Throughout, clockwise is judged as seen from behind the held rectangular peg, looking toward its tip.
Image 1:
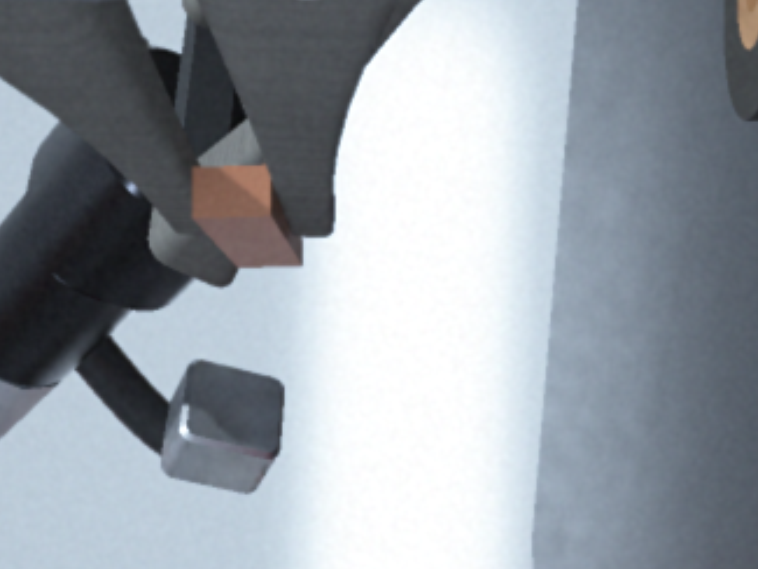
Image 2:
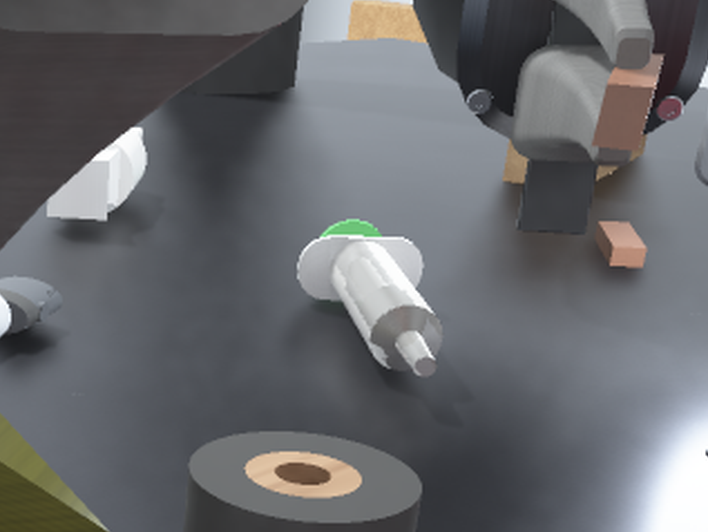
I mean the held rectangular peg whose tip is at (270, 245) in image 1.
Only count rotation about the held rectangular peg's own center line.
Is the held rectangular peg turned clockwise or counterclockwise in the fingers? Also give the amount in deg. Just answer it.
Counterclockwise, 3°
